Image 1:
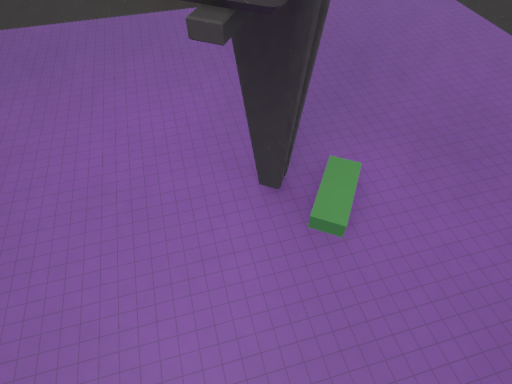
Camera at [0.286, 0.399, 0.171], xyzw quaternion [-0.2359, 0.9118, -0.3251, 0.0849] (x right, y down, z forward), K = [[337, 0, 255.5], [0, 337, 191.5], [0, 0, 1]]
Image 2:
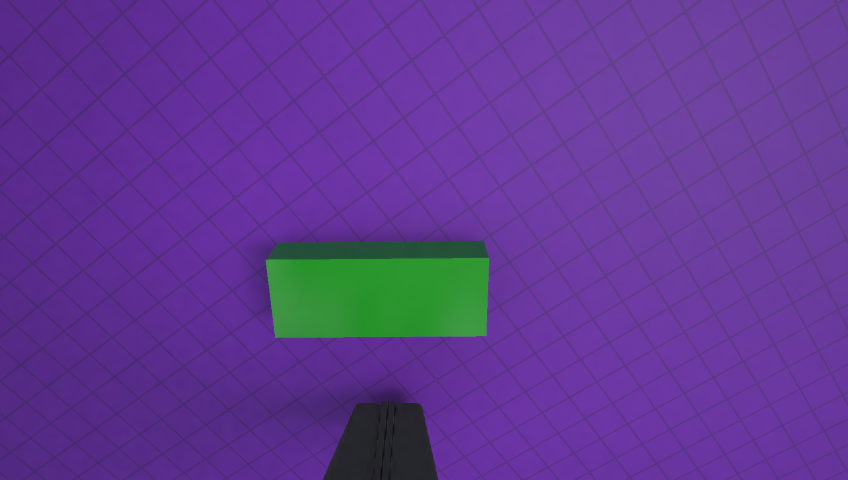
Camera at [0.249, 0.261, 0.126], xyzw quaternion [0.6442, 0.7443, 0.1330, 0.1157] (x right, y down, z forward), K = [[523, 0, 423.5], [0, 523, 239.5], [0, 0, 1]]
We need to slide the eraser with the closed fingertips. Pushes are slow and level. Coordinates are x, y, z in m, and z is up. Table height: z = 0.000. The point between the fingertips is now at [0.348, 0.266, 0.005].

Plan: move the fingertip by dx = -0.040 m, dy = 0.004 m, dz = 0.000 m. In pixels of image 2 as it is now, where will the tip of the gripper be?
[422, 297]

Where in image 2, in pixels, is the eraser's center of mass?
[380, 288]

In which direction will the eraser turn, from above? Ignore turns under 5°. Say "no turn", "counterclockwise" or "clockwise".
counterclockwise
